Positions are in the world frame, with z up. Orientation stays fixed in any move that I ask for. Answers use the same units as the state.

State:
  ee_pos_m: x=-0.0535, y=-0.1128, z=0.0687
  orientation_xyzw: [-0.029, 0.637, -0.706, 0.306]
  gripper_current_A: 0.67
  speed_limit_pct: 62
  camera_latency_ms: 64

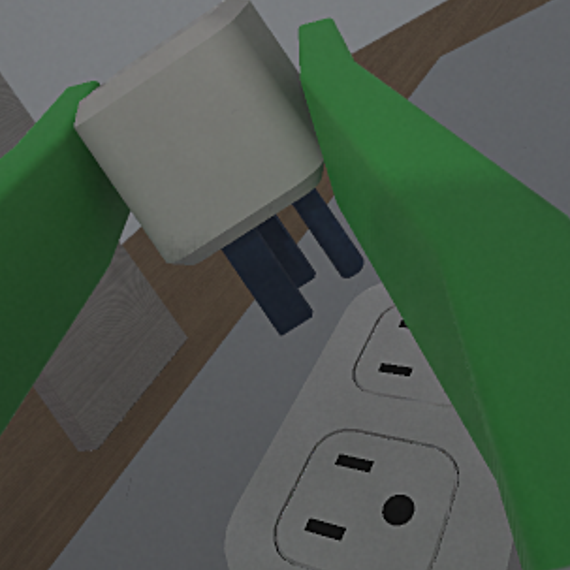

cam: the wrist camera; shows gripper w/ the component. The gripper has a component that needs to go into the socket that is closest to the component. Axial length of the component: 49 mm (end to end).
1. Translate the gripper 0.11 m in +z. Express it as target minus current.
x=0.0000, y=0.0000, z=0.1100
